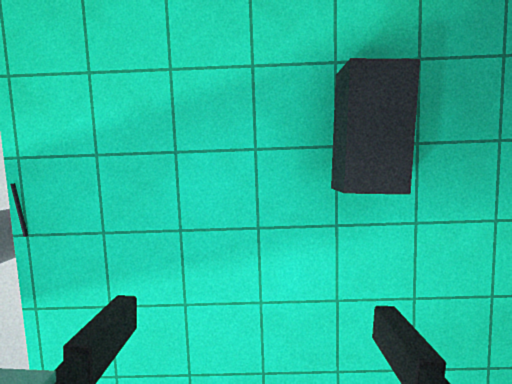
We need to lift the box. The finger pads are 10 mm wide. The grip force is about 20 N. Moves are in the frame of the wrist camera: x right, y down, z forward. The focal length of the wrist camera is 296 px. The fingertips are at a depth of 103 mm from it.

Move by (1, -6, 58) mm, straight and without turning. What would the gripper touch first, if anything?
Nothing
